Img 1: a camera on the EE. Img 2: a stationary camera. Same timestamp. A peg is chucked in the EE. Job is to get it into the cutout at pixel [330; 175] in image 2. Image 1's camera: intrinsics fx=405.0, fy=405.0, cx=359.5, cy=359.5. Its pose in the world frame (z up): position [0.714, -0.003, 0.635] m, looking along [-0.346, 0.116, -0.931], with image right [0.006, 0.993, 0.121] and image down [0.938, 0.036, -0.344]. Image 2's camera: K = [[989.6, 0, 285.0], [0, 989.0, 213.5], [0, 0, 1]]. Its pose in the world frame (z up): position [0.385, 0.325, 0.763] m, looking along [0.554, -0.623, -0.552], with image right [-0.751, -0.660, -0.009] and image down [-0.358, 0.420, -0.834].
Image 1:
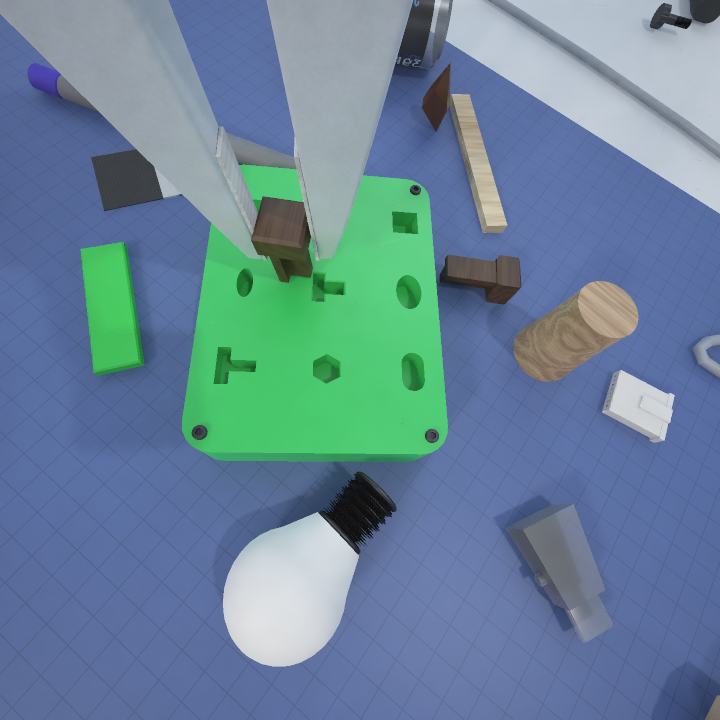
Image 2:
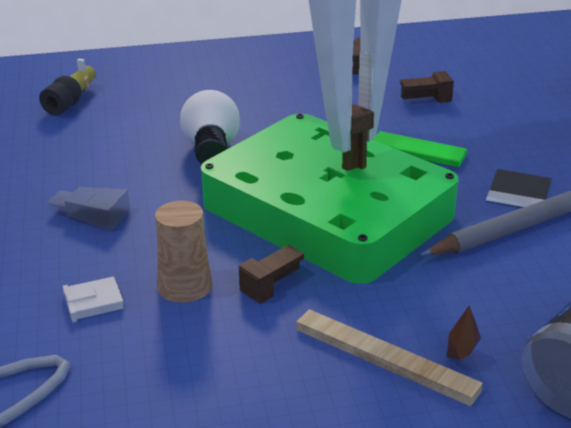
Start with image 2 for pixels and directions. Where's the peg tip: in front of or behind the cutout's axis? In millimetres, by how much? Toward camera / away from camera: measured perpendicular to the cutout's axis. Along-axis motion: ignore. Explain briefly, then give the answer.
Image 2: tip at [352, 168], cutout at [330, 175]
Image 1: tip at [297, 271], cutout at [328, 287]
Let g be the gap along the axis, d the offset away from image 2's camera, and s the offset to the right in image 2
s ≈ 10.5 mm
In image 2 it looks 3.7 mm out along the axis: 0.86 g + 0.52 d - 0.01 s = 3.7
In image 1 it looks 4.2 mm out along the axis: 0.51 g - 0.57 d + 0.65 s = 4.2
Solving: g = 1.1 mm, d = 5.6 mm
Answer: 5.6 mm behind

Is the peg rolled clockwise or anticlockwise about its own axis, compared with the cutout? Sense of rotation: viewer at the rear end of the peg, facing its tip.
Clockwise

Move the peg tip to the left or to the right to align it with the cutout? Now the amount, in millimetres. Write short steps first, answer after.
Tip at [352, 168], cutout at [330, 175]
Gap along the axis ≈ 1.1 mm
Pushed straight in, it lands at [351, 169]
Its miss has a component of 21.4 px to the right
Scale that way ≈ 2.05 px/mm
Offset = 21.4 / 2.05 = 10.4 mm
Answer: 10.4 mm left

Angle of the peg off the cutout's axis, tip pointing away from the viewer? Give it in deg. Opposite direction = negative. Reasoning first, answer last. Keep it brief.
Tip at [352, 168]
30 mm back along its center line: [353, 109]
If it were straight, that would be at [353, 113]
The difference has a component of 4.5 px away from the viewer
At about 0.98 px/mm, that's 4.5 / 0.98 = 4.6 mm
Its rear end leans asin(4.6 / 30) = 9° that way, so its tip points toward the viewer
Answer: -9
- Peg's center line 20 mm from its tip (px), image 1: [287, 239]
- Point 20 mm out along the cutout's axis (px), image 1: [332, 252]
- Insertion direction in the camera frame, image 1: [-0.12, 0.34, 0.93]
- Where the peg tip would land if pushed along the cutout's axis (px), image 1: [297, 272]
